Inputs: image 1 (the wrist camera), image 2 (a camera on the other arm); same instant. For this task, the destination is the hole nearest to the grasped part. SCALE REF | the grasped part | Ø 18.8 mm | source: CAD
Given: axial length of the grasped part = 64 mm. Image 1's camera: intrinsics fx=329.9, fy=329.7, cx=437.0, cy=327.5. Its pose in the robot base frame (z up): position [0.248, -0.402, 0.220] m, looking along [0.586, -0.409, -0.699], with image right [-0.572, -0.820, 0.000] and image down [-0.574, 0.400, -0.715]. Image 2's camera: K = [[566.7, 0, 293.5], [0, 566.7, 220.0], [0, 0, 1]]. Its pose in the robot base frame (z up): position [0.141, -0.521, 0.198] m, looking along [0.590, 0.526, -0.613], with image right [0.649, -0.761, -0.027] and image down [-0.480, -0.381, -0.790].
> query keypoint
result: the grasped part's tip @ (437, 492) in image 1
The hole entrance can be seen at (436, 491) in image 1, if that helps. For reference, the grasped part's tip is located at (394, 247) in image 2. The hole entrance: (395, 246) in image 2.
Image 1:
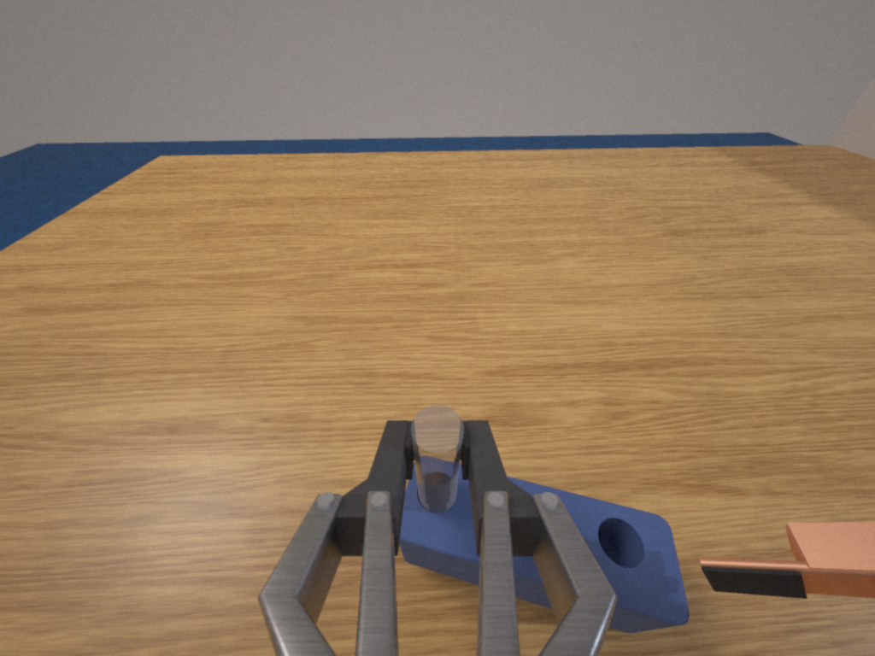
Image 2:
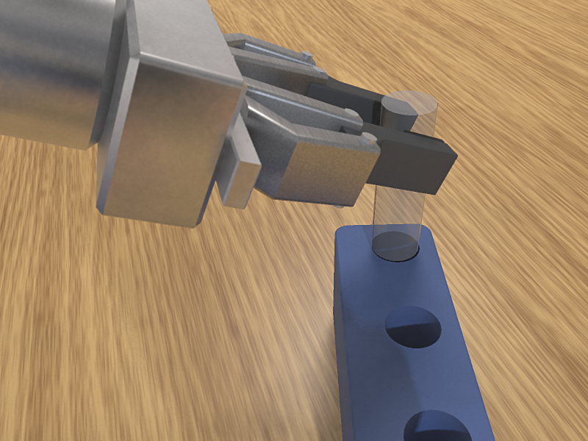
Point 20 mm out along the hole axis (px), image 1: (436, 474)
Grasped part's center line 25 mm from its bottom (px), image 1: (437, 471)
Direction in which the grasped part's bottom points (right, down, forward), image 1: [0.00, 0.71, 0.70]
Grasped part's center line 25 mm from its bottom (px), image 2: (399, 196)
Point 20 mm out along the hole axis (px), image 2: (399, 206)
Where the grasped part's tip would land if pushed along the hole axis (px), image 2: (394, 247)
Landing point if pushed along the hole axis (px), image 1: (437, 492)

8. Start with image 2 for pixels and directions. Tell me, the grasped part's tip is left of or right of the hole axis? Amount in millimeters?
0.4 mm left

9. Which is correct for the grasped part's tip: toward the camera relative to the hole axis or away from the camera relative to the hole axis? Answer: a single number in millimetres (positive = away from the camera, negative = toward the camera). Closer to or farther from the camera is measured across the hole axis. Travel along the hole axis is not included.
-0.7

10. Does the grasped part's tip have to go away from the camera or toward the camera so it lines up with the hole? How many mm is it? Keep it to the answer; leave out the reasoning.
0.7 mm away

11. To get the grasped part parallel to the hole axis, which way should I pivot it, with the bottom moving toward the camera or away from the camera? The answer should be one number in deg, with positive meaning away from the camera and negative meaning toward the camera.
0.0
